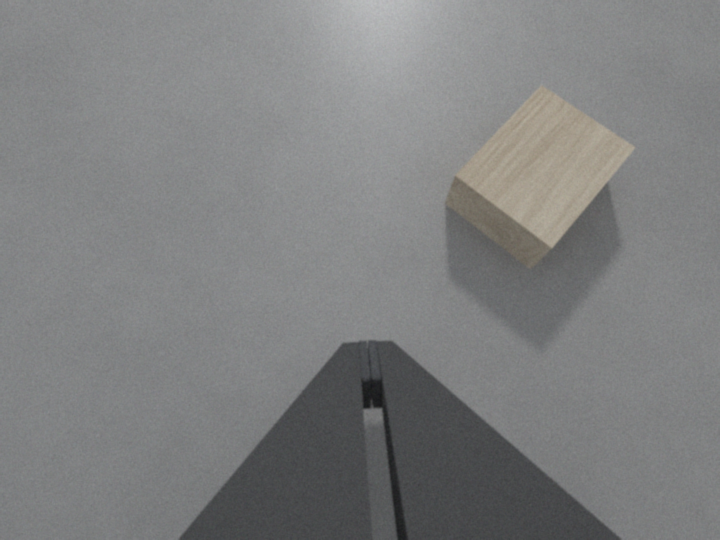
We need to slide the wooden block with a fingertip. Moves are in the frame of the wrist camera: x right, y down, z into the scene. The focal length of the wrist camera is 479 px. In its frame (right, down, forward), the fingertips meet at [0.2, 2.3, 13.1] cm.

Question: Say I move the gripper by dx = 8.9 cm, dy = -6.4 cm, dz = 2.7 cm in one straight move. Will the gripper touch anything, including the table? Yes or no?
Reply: Yes

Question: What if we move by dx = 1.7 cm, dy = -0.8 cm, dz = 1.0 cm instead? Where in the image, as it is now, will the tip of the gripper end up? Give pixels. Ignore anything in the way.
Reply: [423, 321]
